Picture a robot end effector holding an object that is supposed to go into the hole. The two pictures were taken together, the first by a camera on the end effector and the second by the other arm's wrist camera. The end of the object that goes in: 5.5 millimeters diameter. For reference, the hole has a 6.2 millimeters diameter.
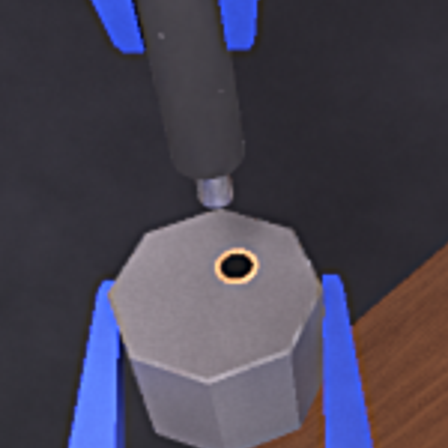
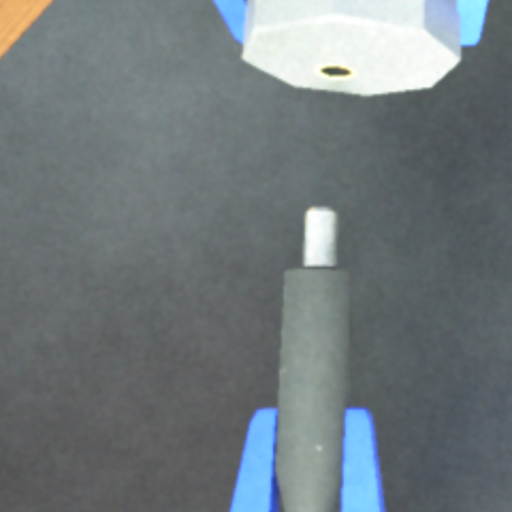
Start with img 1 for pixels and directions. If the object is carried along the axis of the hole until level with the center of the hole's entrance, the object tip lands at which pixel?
[235, 296]

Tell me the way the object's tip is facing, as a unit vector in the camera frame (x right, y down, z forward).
[0.00, 0.60, 0.80]

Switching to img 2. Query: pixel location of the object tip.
[322, 208]

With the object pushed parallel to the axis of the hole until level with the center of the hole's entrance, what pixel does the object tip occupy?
[328, 58]

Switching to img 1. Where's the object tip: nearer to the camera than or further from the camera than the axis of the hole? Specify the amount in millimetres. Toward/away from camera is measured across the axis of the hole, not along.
Nearer, 6.8 mm

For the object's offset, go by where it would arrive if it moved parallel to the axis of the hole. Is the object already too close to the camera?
Yes

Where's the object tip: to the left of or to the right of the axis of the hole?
Left

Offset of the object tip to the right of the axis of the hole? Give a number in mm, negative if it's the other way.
-1.2

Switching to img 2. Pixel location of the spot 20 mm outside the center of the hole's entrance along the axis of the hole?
[331, 175]

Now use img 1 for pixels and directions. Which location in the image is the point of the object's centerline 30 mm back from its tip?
[190, 60]

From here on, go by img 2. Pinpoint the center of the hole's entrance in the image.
[335, 71]

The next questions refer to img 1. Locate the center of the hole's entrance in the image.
[236, 266]

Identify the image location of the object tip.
[216, 198]

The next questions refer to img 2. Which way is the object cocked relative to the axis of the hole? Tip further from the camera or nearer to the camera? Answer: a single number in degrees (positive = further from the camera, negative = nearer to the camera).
0.0

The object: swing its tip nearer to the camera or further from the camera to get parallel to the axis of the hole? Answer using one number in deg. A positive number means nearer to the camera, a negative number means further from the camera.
0.0
